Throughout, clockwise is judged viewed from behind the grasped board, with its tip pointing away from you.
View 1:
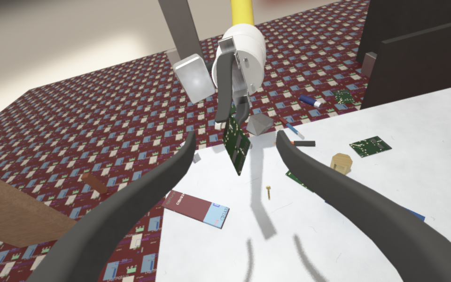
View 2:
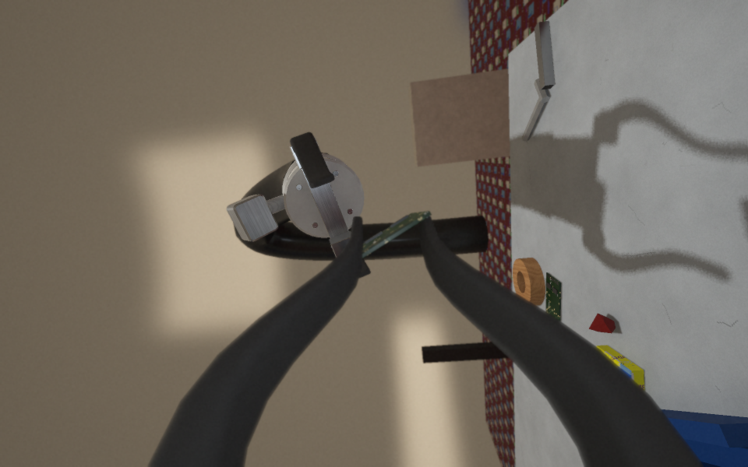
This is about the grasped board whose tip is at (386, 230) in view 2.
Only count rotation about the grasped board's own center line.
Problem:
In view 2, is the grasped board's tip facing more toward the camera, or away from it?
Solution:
away
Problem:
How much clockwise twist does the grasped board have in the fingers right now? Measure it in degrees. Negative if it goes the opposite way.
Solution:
-32
